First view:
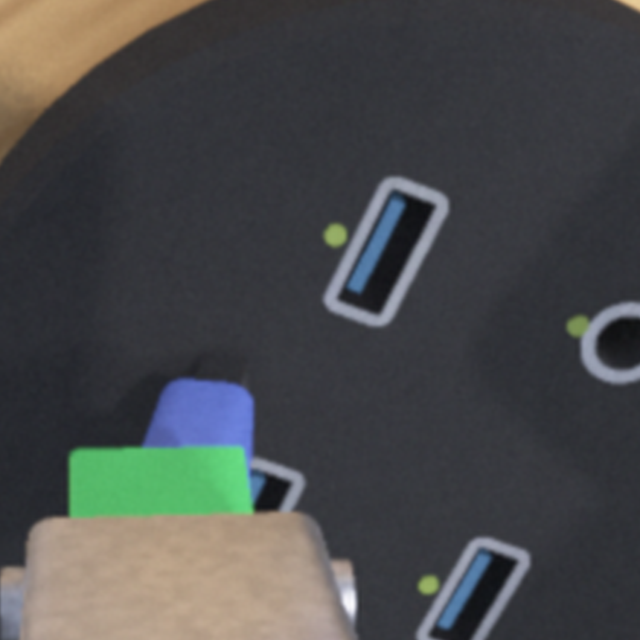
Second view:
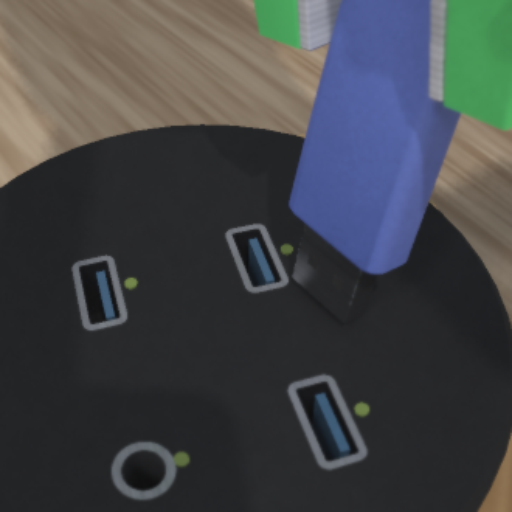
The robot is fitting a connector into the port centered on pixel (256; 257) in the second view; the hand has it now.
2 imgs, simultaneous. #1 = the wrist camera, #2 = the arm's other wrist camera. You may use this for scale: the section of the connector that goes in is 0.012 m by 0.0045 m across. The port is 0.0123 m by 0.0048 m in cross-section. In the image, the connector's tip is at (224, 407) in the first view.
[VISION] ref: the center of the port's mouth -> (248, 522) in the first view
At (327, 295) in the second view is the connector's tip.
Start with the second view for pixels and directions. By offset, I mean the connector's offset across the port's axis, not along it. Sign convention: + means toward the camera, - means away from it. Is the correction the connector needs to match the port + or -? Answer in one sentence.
The correction is -.

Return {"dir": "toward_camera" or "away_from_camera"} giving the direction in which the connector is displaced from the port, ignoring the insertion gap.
{"dir": "toward_camera"}

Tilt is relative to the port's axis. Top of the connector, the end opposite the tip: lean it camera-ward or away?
Camera-ward

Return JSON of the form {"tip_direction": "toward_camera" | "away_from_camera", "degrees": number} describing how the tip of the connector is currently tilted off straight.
{"tip_direction": "toward_camera", "degrees": 8}

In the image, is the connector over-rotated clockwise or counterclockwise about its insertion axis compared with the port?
counterclockwise

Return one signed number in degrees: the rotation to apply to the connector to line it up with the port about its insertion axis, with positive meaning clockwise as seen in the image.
22

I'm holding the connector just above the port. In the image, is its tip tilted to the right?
No

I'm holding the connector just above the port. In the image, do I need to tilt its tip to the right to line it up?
Yes

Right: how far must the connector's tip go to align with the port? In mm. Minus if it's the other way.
-11.5

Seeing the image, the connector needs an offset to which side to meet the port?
The left
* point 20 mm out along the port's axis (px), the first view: (263, 637)
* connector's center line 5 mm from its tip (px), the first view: (217, 432)
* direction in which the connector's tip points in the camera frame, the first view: [0.20, -0.50, 0.85]
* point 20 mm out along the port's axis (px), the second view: (258, 159)
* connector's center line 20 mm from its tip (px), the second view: (360, 187)
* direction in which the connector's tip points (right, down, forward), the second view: [-0.28, 0.75, 0.60]
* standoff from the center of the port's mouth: 0.9 mm
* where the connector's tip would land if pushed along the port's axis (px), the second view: (326, 299)
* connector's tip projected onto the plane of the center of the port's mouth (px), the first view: (223, 403)
